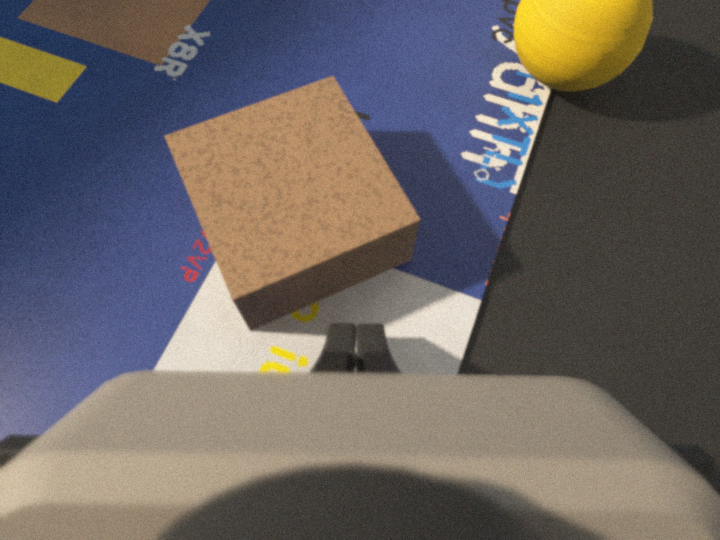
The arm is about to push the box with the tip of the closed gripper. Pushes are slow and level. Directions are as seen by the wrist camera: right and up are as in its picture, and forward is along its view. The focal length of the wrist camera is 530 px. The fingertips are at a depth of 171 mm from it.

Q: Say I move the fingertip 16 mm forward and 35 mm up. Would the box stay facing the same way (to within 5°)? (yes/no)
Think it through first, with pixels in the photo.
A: The push goes from (356, 340) to (356, 234).
In the photo, it goes mostly up.
The center of mass is at (292, 200). Projected to the push's height, it's at (294, 210).
The push's line passes right of the center of mass.
Pushing up, right of the center of mass, turns it counterclockwise.
Answer: no
